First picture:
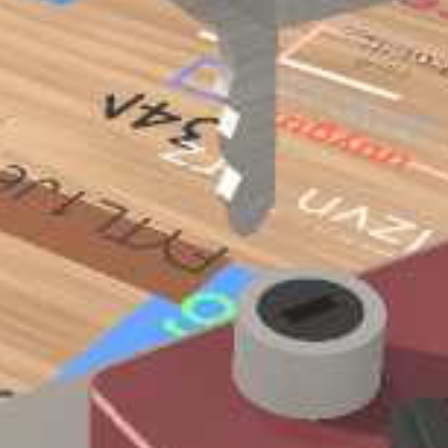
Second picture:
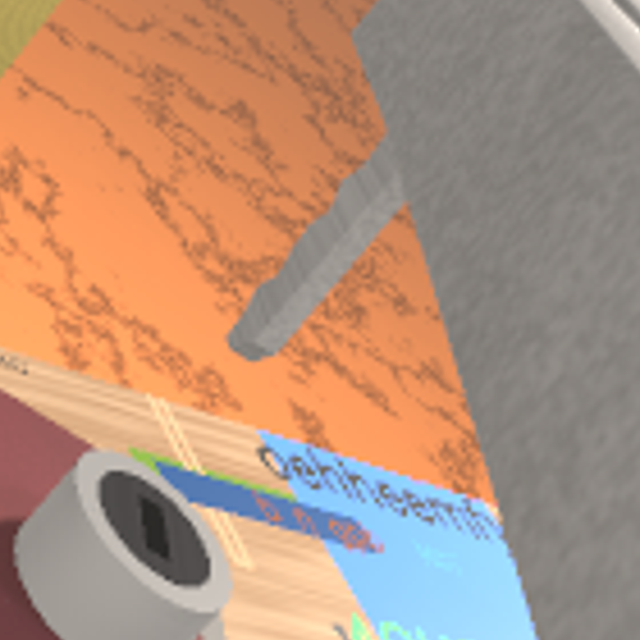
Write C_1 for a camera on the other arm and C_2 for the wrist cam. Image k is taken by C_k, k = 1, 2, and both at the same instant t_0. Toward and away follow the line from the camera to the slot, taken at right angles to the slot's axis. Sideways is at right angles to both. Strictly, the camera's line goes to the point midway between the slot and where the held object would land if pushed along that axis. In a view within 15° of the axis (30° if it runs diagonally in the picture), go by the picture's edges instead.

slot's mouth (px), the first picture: (310, 309)
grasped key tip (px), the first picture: (242, 229)
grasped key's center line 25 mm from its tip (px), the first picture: (243, 40)
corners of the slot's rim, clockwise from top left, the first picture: (278, 312), (328, 294), (342, 306), (292, 324)
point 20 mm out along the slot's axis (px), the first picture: (319, 170)
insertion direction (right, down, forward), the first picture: [0.02, 0.83, 0.56]
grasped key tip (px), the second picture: (238, 349)
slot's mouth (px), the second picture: (154, 527)
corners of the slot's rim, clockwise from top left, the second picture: (138, 493), (162, 508), (170, 563), (145, 547)
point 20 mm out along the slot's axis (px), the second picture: (285, 380)
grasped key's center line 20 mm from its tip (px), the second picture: (365, 199)
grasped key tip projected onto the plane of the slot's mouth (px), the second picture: (145, 456)
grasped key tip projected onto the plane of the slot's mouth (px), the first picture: (238, 335)
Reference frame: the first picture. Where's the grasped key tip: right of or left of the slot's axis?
left
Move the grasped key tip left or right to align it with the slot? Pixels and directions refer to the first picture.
right
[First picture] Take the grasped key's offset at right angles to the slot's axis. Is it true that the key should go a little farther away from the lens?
Yes
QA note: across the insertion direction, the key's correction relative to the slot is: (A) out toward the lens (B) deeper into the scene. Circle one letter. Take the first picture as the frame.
B
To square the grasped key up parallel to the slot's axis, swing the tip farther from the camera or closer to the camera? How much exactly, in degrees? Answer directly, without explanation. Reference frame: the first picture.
closer, 1°
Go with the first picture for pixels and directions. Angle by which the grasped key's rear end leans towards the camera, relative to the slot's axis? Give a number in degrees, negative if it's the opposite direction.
1
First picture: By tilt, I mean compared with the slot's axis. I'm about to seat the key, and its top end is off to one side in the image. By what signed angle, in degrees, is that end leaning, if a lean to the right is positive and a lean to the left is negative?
-2°
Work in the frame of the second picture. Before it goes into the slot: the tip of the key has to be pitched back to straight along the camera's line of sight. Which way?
Away from the lens
